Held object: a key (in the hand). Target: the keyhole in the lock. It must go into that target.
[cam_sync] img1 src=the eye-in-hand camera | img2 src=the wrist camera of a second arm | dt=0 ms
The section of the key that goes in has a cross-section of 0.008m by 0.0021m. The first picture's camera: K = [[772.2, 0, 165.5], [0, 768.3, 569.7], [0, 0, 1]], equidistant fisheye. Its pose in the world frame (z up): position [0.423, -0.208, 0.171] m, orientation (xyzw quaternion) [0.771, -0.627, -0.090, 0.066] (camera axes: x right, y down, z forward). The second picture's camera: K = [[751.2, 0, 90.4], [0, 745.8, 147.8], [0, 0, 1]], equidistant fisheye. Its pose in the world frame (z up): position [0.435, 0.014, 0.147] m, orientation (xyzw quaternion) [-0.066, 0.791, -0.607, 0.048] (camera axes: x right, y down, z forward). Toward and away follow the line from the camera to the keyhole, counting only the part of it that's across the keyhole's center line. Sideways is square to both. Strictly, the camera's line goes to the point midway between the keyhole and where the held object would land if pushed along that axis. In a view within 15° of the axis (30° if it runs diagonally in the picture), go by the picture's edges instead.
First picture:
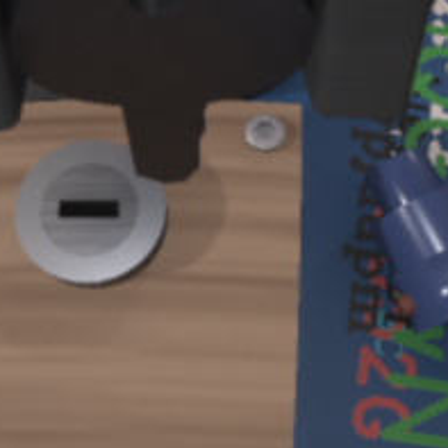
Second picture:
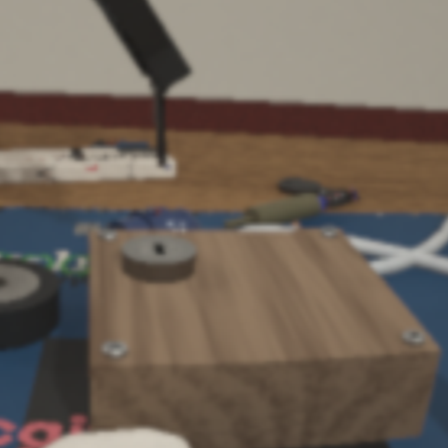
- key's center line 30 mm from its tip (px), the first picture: (163, 43)
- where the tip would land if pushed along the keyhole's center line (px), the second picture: (159, 232)
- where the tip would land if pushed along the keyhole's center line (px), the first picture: (180, 217)
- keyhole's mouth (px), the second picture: (159, 248)
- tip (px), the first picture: (173, 174)
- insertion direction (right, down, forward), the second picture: [0.00, 0.97, 0.26]
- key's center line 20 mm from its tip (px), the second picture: (158, 99)
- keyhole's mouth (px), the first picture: (88, 209)
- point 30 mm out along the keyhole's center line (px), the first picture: (44, 141)
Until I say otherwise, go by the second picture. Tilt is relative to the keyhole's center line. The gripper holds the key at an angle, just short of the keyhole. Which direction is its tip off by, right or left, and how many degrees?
Right, 4 degrees
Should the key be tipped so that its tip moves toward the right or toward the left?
Its tip should move toward the left.
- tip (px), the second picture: (161, 165)
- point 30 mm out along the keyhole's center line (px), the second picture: (162, 148)
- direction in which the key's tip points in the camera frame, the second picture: [0.06, 0.97, 0.24]
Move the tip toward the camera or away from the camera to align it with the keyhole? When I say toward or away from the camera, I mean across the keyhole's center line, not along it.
toward
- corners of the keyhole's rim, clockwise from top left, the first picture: (58, 200), (119, 199), (119, 218), (58, 218)
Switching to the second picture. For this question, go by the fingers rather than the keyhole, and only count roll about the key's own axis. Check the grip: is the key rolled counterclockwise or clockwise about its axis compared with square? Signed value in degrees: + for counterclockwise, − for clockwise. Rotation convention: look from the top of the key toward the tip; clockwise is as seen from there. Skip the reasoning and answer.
0
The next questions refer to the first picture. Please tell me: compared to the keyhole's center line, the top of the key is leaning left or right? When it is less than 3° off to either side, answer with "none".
none
